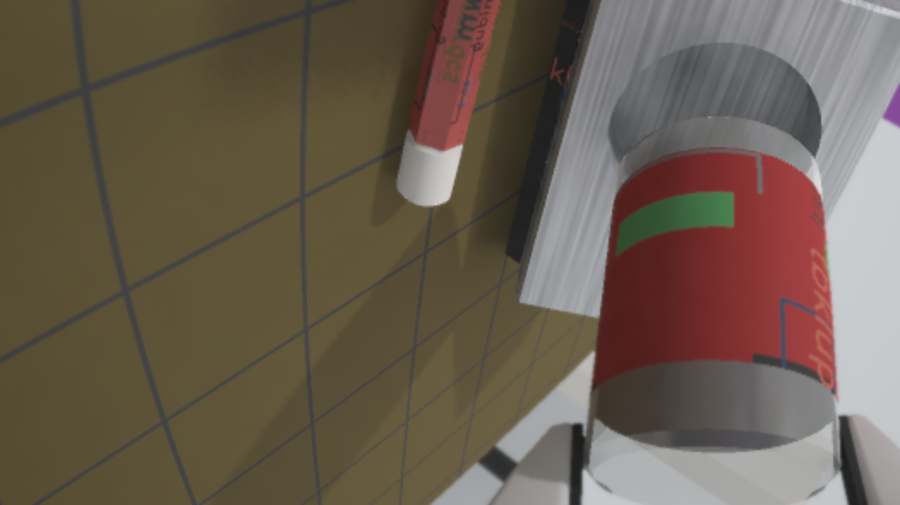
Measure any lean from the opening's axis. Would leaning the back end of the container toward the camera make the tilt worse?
No
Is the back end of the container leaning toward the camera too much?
No
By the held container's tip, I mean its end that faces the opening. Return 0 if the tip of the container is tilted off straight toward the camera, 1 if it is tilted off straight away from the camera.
0
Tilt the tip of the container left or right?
Left
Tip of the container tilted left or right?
Right
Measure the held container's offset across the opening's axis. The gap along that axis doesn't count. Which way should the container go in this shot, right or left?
It should go right.
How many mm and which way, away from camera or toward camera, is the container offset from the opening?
4.6 mm away from the camera.
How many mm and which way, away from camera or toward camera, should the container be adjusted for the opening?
4.6 mm toward the camera.
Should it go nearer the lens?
Yes
